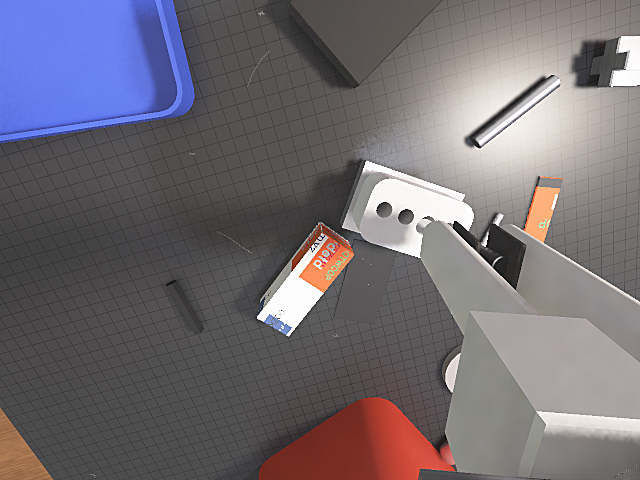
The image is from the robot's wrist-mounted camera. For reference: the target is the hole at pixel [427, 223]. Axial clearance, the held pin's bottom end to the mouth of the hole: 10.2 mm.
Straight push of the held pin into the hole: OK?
Not yet. Tilt the held pin's back end 12° left, pivoting on its leading end. Shift the held pin 6 mm right and 2 mm down in the image. Then push it straight in.
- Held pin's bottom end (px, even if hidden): (422, 226)
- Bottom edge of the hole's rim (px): (426, 231)
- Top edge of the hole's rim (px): (428, 216)
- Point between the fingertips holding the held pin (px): (469, 245)
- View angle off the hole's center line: 26°
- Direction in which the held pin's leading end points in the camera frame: [-0.27, -0.31, 0.91]
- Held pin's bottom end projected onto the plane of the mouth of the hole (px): (416, 221)
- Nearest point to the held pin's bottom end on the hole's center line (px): (434, 229)
